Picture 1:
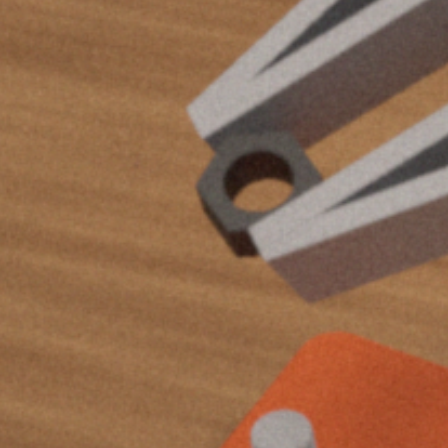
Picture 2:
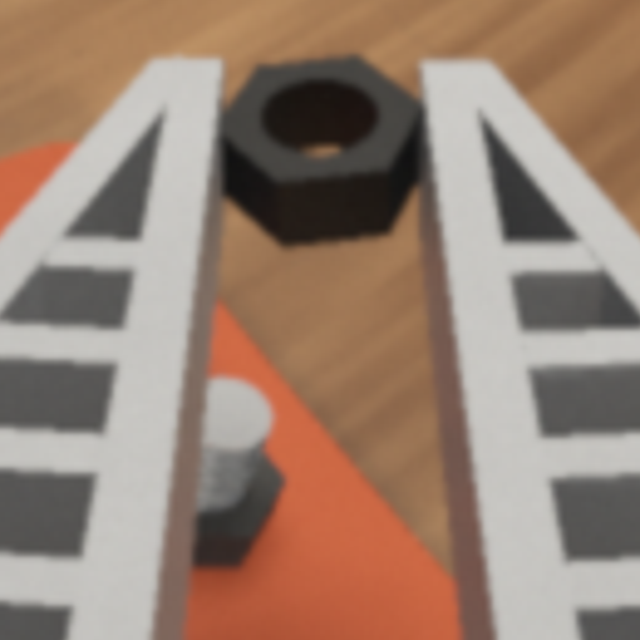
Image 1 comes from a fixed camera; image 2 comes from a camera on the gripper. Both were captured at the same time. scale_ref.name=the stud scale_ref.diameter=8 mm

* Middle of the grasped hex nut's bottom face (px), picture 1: (267, 210)
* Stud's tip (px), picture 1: (280, 431)
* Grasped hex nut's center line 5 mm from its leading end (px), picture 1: (261, 188)
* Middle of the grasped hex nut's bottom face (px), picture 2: (323, 185)
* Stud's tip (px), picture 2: (228, 411)
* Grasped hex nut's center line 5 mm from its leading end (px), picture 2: (320, 134)
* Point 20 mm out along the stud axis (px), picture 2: (273, 278)
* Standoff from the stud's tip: 36.8 mm
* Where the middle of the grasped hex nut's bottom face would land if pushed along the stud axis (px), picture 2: (231, 450)
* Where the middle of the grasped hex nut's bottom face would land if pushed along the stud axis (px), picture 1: (309, 418)
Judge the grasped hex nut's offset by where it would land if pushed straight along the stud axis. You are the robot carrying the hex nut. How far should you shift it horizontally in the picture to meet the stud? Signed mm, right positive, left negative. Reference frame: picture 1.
-3.9 mm
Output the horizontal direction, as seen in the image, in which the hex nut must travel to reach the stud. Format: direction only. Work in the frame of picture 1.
left
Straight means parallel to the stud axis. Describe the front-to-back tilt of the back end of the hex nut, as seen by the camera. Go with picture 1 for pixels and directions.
Leaning toward the camera
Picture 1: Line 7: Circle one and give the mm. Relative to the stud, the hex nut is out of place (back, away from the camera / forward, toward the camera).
Back, away from the camera, 1.3 mm
